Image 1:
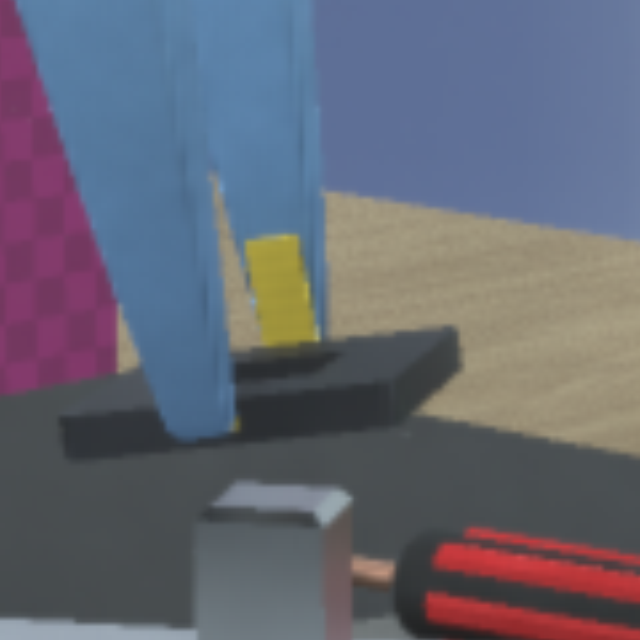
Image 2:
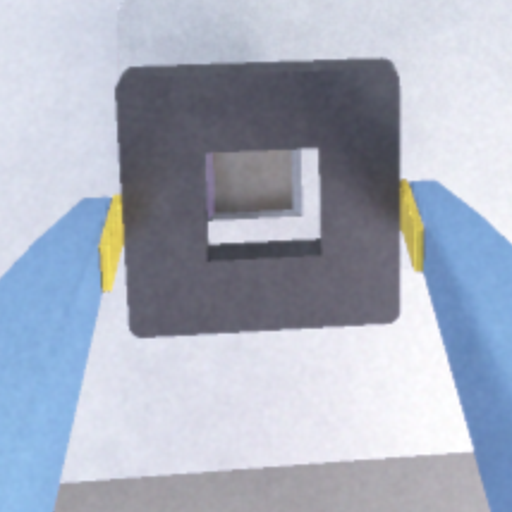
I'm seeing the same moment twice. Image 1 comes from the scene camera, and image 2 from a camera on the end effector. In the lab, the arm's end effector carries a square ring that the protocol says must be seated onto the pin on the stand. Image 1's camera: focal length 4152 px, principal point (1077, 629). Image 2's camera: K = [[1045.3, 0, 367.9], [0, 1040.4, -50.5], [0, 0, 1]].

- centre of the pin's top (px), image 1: (274, 496)
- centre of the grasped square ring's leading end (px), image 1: (271, 414)
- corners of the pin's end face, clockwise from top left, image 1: (211, 505), (237, 482), (337, 488), (313, 511)
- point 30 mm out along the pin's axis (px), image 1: (273, 291)
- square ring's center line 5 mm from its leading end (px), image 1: (265, 380)
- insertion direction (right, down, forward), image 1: [-0.04, 0.97, 0.26]
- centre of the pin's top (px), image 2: (253, 173)
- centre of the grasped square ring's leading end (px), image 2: (263, 189)
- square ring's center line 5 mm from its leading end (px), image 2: (262, 201)
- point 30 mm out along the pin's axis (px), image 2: (252, 217)
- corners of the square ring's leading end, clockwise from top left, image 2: (119, 66), (395, 56), (396, 304), (134, 319)
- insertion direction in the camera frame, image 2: [-0.11, -0.02, 0.99]
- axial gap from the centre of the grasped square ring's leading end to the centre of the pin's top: 13 mm
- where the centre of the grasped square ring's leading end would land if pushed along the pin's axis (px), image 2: (262, 173)
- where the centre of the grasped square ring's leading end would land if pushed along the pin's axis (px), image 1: (271, 499)
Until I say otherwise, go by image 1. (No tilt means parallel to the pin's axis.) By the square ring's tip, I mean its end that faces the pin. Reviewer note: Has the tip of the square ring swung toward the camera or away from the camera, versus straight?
The tip has swung 4° toward the camera.
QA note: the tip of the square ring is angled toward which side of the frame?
Right
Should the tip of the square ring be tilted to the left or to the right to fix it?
The tip should be tilted to the left.
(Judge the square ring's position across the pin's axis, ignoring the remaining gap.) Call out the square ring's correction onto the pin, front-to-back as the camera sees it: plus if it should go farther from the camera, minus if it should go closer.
+2 mm
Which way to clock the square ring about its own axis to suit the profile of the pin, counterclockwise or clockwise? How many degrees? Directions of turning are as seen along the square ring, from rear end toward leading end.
0 degrees
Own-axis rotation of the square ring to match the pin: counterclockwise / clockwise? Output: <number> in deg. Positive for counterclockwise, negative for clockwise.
0
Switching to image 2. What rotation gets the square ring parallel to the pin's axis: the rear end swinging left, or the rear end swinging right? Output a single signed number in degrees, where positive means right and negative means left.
1
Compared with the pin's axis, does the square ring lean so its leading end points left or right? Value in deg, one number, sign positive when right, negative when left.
1
